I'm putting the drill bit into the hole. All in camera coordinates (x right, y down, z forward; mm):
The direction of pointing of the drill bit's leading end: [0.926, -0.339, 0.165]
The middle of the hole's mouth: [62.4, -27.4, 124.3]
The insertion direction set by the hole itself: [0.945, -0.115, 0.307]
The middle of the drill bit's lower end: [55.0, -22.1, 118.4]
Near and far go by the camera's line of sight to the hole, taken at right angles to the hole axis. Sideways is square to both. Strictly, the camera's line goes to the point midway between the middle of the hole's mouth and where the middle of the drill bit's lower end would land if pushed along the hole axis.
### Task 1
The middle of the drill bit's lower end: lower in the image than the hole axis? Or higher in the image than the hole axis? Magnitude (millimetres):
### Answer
3.7 mm lower
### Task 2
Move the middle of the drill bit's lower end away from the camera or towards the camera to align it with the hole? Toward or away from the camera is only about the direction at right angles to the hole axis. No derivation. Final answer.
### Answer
away
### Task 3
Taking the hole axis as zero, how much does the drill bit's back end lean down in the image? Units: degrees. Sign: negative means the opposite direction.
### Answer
14
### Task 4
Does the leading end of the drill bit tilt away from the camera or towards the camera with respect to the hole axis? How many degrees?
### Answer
6 deg towards
